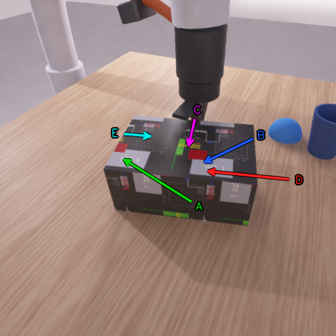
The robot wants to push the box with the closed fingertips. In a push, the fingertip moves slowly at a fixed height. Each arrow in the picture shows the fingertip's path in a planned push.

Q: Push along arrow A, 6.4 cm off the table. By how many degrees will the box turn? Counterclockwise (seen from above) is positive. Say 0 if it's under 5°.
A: -20
